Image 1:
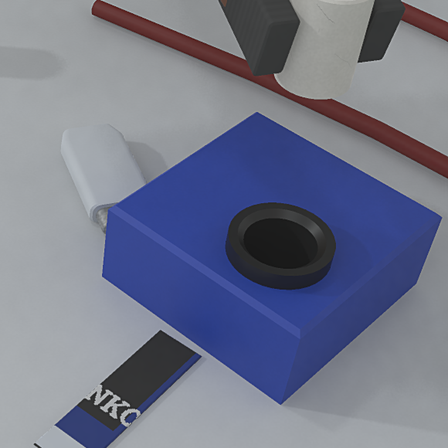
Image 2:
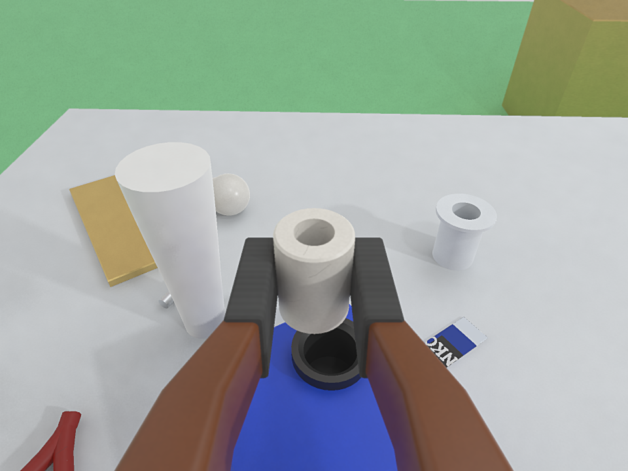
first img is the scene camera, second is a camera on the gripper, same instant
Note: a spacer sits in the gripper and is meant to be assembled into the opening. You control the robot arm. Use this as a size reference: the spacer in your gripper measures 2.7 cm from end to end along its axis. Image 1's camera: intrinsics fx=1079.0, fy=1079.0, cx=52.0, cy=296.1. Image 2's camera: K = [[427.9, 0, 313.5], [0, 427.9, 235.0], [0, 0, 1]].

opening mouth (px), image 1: (281, 237)
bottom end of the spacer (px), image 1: (312, 76)
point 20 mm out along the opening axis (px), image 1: (295, 181)
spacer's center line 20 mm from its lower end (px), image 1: (329, 7)
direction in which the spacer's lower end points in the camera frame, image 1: [-0.03, 0.69, 0.72]
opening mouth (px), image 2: (330, 346)
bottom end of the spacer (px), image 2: (313, 304)
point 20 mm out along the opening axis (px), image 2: (332, 312)
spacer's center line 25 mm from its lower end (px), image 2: (314, 239)
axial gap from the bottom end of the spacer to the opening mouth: 42.1 mm
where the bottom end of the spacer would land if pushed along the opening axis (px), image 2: (313, 382)
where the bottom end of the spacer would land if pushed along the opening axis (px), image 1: (282, 200)
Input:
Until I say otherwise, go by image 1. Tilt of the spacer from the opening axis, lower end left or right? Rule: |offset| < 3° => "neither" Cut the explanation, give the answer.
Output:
neither
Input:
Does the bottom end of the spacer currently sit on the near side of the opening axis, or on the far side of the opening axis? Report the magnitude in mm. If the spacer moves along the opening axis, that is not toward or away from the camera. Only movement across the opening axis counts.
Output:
far side, 15.7 mm
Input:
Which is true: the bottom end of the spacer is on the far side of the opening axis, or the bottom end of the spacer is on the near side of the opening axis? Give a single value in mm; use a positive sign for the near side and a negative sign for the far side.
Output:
-15.7
